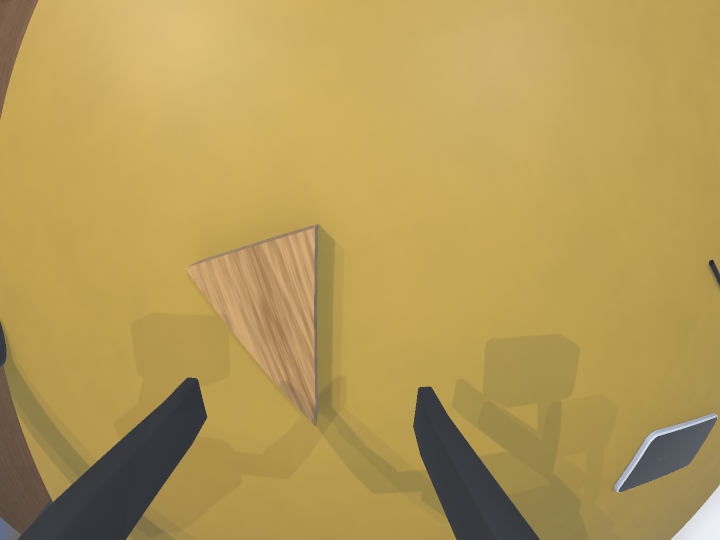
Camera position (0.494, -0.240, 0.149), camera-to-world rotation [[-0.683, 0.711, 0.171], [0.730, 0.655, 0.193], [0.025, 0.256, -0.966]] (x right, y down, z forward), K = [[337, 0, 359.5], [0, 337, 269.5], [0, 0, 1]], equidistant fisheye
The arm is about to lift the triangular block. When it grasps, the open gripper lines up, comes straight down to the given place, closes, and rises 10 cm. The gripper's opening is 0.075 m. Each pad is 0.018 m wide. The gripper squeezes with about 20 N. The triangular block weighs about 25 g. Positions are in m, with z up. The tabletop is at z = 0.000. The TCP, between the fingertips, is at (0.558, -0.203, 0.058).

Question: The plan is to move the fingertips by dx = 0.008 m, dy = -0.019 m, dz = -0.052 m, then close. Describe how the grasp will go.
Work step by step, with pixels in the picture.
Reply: Open fingertips: (205, 322) and (356, 328)
Their height above the table: 0.006 m
Way in: clear.
The fingers overlap it by 0.007 m from their tips.
Width at the pads: 0.043 m
Once gripped, the pads press on it about 20° from head-on.
Weight: about 25 g
Center of mass: (273, 312), 0.007 m horizontally from the middle of where it's gripped
The pads can hold that.
Answer: It's held firmly, and lifts cleanly.

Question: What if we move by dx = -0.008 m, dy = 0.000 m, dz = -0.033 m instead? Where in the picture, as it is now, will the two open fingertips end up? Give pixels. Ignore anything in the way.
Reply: (240, 344) and (416, 347)

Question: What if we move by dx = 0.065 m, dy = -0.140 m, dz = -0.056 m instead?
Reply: (36, 248) and (115, 246)

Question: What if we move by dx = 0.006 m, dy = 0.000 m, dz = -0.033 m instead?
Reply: (223, 363) and (392, 369)

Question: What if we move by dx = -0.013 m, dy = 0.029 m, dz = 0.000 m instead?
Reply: (287, 427) and (491, 421)

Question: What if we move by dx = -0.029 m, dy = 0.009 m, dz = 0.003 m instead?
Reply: (263, 374) and (496, 372)

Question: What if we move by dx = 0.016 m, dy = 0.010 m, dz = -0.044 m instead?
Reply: (236, 378) and (390, 383)

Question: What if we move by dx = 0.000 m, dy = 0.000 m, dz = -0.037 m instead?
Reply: (232, 352) and (401, 356)
